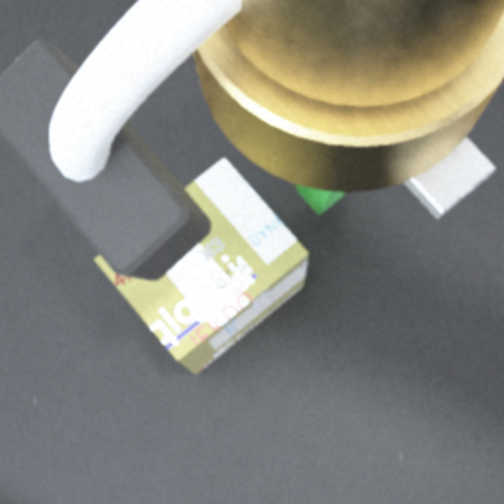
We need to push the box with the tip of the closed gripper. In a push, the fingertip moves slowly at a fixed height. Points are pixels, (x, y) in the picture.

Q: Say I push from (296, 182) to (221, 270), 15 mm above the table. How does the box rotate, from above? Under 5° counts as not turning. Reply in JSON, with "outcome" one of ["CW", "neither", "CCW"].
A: {"outcome": "neither"}
